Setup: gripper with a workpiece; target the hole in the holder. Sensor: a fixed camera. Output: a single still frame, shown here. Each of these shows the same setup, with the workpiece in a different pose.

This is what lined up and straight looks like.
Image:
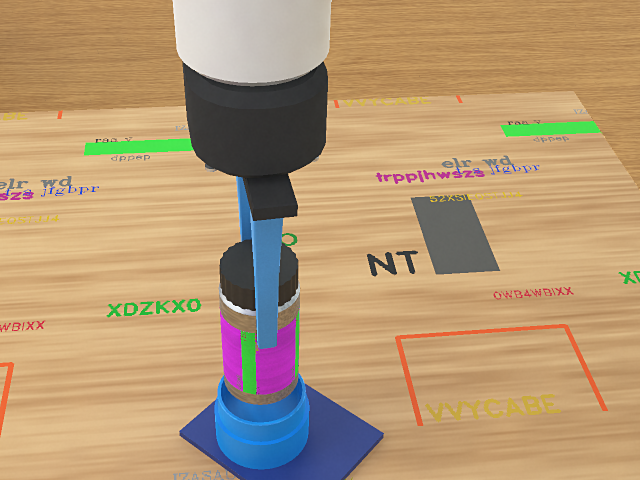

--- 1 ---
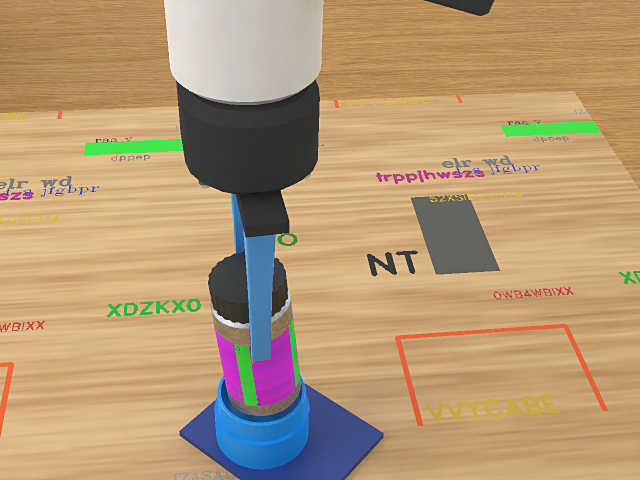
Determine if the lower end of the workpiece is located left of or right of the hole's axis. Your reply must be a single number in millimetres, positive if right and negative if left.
1.4

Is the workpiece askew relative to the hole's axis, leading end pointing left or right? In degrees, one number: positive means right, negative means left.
5

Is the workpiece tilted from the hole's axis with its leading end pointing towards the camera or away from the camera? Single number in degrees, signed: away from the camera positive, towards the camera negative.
-1

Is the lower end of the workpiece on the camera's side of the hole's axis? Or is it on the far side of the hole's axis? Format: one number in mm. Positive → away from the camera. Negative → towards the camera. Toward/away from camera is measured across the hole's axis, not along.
-1.3
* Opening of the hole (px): (261, 389)
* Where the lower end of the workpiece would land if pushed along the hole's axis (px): (264, 391)
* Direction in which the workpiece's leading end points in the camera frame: [0.06, 0.77, 0.63]
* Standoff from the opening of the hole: 1.6 mm

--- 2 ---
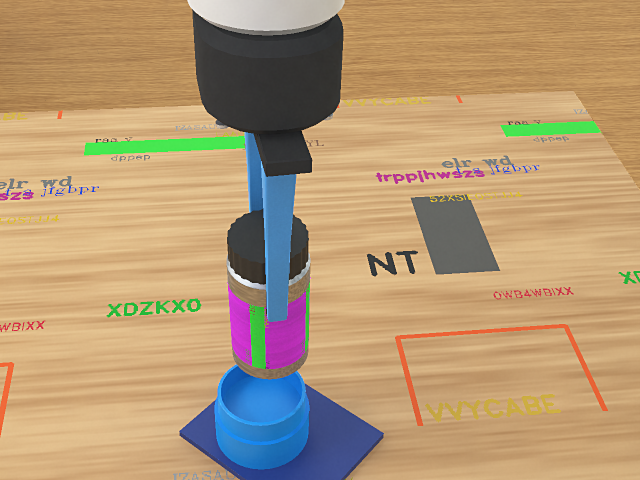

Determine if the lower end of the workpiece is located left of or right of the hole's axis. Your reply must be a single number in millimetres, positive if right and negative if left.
4.5

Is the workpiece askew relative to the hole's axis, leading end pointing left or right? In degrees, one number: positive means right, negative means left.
0

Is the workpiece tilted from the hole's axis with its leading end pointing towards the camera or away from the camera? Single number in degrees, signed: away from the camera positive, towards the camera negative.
2

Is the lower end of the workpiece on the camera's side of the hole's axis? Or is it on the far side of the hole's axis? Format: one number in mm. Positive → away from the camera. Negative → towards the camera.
0.9
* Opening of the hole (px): (261, 389)
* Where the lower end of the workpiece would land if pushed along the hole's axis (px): (270, 388)
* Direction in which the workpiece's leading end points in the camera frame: [-0.02, 0.74, 0.67]
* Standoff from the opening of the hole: 25.6 mm

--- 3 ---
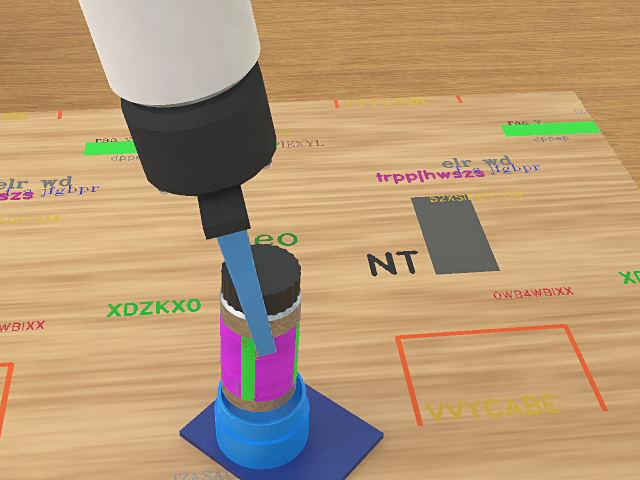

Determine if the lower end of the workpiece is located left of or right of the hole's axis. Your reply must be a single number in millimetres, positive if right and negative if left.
-1.3

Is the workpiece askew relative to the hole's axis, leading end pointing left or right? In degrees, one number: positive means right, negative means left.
-2

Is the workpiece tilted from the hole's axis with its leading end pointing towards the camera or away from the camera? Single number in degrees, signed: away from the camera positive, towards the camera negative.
-1

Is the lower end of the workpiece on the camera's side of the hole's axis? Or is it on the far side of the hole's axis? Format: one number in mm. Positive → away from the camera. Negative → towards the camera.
-4.3
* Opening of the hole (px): (261, 389)
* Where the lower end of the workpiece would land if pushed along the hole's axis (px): (259, 396)
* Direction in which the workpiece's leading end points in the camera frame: [-0.06, 0.78, 0.62]
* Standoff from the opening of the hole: 8.1 mm
